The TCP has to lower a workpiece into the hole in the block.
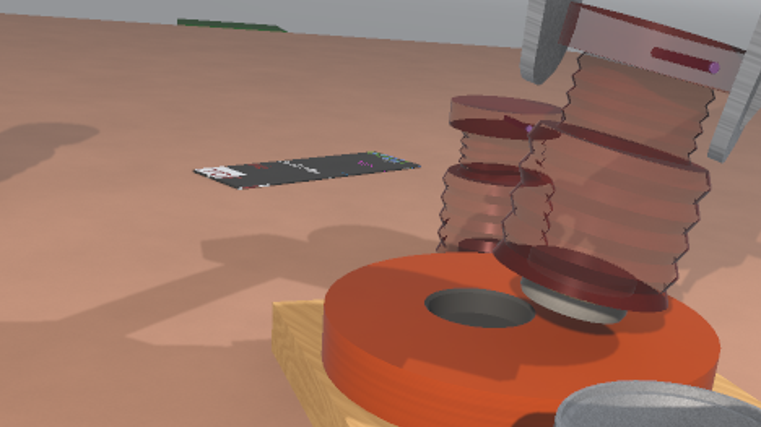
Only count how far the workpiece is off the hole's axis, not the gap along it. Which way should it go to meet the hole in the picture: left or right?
Left
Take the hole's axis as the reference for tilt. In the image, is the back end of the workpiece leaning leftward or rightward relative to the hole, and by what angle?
Rightward, 9.8°
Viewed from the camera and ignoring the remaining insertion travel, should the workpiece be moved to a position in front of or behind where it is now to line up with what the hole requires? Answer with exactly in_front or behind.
behind
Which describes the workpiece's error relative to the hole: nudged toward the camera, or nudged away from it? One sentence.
It's nudged toward the camera.
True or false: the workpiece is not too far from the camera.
True
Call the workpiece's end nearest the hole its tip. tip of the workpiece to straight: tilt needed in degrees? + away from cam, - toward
+3.7°
